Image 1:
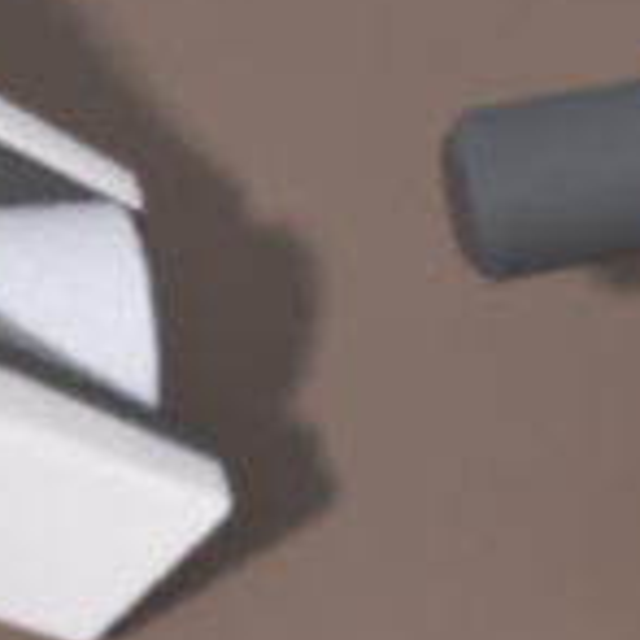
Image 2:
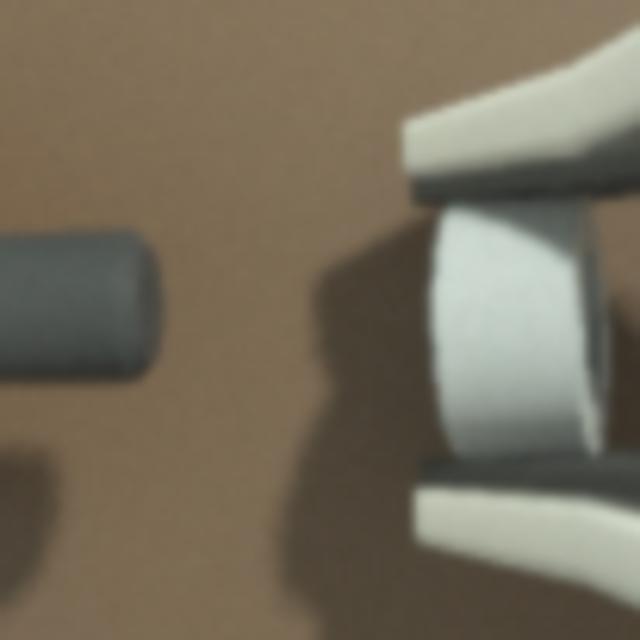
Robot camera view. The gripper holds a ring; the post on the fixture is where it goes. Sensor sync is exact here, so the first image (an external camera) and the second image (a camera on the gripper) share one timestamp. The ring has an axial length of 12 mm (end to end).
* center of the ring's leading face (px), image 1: [125, 349]
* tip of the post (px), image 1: [458, 200]
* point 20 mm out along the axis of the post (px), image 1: [196, 248]
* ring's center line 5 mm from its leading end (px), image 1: [61, 353]
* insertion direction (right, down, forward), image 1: [0.97, -0.17, 0.15]
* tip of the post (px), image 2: [151, 305]
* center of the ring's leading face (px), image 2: [459, 330]
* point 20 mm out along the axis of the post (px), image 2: [386, 295]
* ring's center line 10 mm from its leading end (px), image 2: [569, 326]
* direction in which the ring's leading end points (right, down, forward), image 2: [-0.91, 0.06, 0.42]
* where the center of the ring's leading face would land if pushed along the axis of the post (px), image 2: [182, 340]
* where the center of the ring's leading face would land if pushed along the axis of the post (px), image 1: [446, 288]

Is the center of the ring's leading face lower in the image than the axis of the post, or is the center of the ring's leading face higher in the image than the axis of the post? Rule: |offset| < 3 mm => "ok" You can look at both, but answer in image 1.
lower

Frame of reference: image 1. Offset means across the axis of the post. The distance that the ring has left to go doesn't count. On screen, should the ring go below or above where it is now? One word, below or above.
above

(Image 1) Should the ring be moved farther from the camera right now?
No

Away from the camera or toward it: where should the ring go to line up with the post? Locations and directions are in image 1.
Toward it

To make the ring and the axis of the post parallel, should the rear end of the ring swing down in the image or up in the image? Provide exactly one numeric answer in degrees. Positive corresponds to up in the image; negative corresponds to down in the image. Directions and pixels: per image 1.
-7

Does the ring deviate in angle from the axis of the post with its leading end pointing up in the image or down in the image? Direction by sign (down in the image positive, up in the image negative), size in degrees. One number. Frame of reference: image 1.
7

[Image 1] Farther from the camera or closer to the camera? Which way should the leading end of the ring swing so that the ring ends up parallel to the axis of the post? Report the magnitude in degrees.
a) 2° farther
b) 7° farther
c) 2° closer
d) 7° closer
d

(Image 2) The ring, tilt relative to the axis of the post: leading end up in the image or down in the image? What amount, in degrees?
0°
